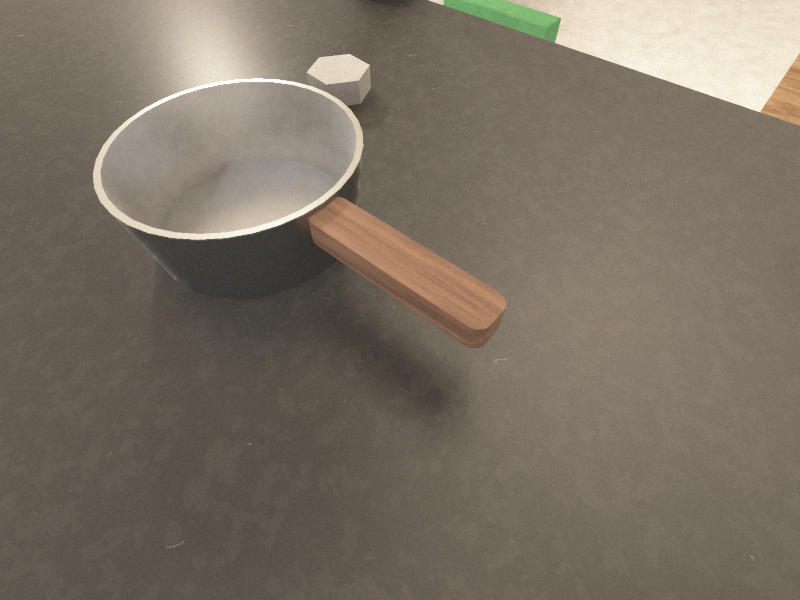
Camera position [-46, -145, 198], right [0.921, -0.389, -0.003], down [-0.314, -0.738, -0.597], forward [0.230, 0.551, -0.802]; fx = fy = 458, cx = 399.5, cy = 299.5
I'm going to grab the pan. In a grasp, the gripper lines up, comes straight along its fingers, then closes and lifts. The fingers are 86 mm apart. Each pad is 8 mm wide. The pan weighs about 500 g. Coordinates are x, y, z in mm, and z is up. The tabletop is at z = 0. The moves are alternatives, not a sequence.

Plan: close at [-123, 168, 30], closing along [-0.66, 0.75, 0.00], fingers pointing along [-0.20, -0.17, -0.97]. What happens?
A finger hits the pan on the way in.

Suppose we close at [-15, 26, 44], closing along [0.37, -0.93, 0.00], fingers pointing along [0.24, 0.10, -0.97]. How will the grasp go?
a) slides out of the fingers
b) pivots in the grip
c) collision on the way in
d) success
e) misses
c
